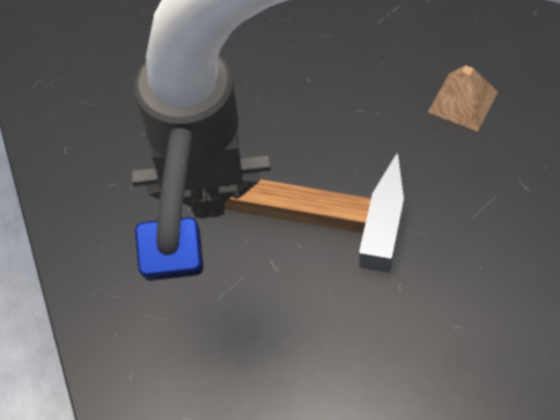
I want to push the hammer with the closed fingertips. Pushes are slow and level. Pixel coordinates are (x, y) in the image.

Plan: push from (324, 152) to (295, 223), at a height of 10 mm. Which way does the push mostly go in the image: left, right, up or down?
down

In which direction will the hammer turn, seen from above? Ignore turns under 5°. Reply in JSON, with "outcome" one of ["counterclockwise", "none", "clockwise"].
{"outcome": "counterclockwise"}
